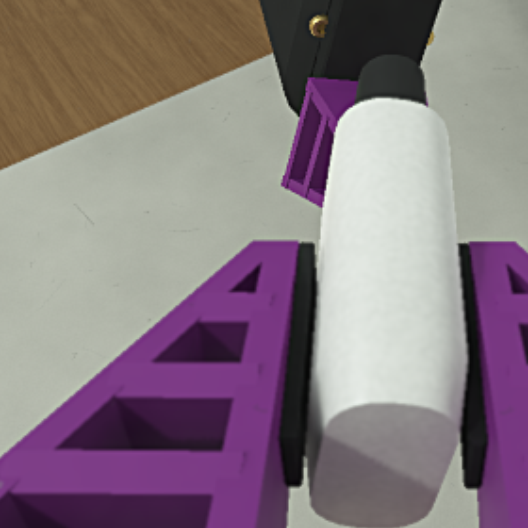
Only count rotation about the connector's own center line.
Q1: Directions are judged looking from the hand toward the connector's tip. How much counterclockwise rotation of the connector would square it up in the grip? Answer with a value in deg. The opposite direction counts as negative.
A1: 9.0
